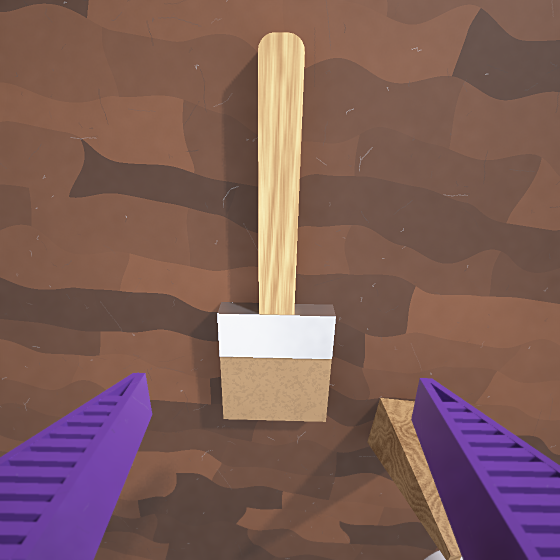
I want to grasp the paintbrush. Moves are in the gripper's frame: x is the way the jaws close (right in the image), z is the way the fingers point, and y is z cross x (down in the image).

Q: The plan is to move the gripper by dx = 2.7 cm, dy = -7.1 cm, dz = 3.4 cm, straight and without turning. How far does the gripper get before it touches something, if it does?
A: All the way

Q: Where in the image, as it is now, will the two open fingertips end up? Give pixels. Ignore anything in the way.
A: (239, 151) and (502, 154)

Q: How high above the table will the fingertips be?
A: 5.0 cm

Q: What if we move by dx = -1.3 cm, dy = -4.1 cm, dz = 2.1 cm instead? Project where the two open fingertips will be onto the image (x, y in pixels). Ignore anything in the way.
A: (116, 250) and (375, 254)

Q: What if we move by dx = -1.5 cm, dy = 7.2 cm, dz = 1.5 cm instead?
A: (149, 500) and (344, 504)

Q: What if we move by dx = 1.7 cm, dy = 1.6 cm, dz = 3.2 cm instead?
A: (221, 372) and (425, 376)
